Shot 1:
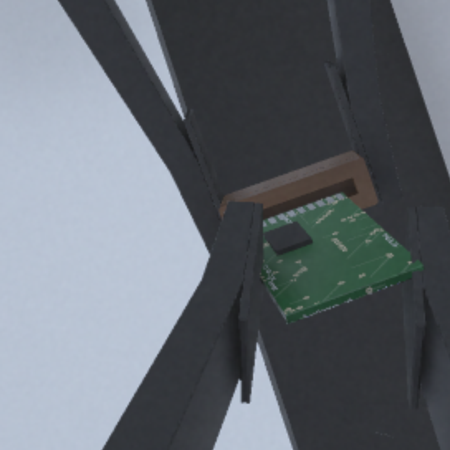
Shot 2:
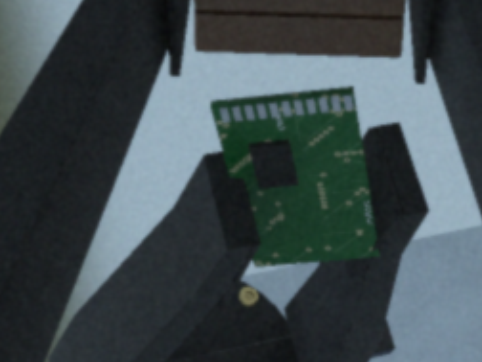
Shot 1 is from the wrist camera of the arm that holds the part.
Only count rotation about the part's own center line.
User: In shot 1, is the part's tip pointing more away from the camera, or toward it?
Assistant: Away
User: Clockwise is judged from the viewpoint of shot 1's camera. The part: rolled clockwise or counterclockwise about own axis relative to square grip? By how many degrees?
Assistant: Counterclockwise, 17°
